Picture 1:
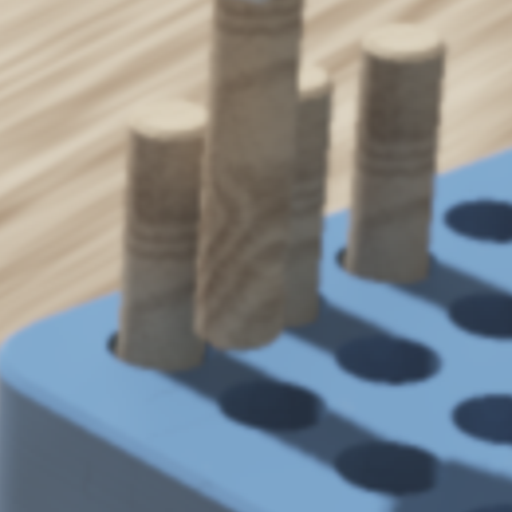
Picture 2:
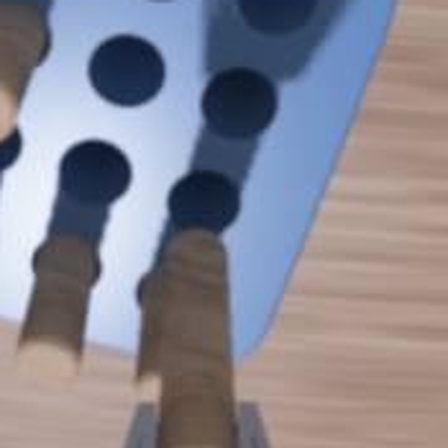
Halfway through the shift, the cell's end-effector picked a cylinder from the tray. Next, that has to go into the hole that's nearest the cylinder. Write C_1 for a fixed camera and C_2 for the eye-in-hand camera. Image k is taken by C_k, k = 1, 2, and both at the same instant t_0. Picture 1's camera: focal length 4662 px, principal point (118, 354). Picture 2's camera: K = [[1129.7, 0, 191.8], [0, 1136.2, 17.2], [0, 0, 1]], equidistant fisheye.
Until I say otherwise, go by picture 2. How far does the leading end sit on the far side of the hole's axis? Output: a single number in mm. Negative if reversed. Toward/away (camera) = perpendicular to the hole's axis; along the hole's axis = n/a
5.5

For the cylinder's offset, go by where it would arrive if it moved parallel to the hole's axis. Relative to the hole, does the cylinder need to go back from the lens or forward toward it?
Forward toward the lens, 5.5 mm.

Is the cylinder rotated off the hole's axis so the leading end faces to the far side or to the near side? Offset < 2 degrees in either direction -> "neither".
neither

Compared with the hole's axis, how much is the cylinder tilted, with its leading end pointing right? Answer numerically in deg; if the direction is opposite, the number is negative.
0
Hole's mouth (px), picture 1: (272, 405)
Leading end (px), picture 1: (237, 335)
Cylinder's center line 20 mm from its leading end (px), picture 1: (248, 173)
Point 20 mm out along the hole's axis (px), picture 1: (283, 245)
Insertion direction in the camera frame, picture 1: [-0.04, 0.89, 0.45]
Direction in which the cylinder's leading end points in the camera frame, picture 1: [-0.04, 0.89, 0.45]
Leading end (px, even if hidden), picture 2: (197, 254)
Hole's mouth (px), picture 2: (203, 203)
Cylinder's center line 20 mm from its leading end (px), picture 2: (197, 323)
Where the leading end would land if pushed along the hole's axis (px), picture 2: (197, 233)
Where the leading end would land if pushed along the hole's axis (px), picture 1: (234, 389)

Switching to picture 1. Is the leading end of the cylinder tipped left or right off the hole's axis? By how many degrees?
0 degrees
